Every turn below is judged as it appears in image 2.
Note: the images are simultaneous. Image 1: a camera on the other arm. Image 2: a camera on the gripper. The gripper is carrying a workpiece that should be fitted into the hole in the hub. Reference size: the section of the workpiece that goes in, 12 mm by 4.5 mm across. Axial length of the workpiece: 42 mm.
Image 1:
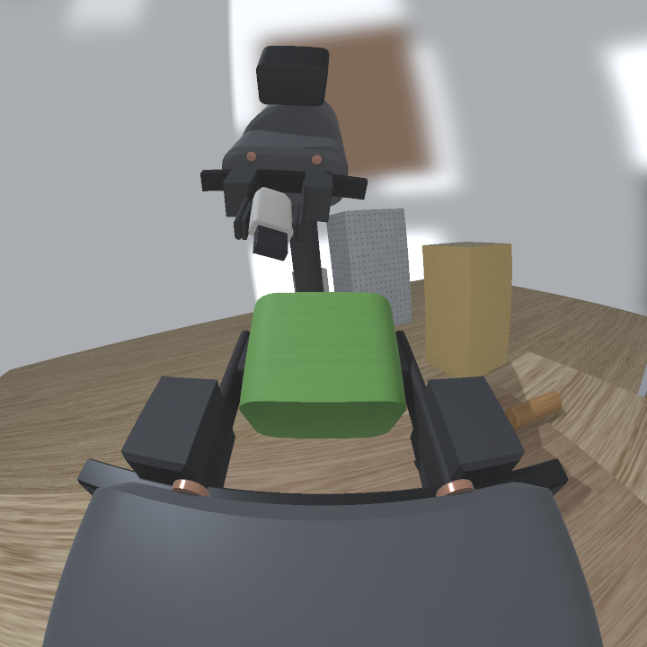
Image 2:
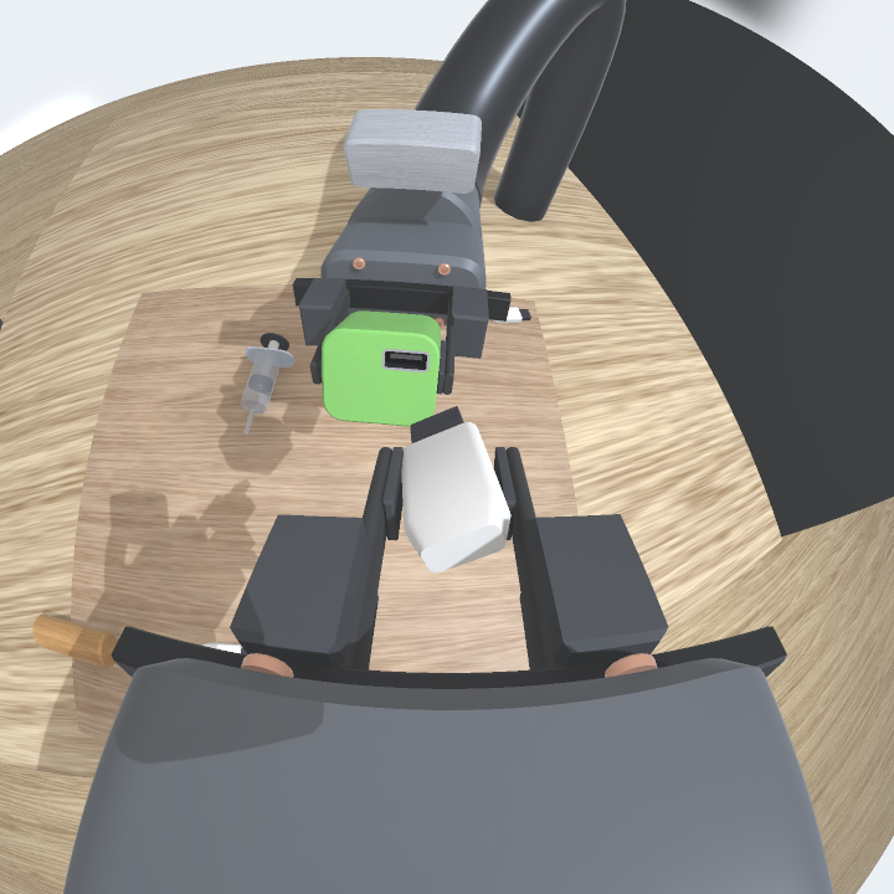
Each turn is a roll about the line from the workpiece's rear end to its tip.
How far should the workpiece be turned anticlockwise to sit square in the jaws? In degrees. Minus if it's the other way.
-21

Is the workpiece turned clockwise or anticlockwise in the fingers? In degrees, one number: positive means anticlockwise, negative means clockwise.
21
